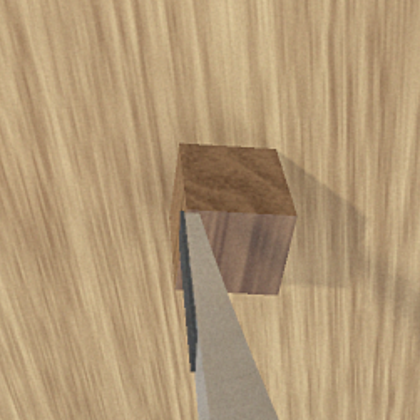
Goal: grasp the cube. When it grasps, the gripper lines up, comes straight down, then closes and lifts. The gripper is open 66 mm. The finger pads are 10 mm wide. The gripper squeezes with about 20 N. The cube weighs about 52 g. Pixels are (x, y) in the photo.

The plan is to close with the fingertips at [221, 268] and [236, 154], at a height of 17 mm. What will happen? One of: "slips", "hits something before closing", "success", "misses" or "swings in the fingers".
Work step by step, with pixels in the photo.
Way in: clear.
The fingers overlap it by 27 mm from their tips.
Width at the pads: 44 mm
Once gripped, the pads press on it head-on.
Weight: about 52 g
Center of mass: [227, 217], 2 mm horizontally from the middle of where it's gripped
The pads can hold that.
Answer: success
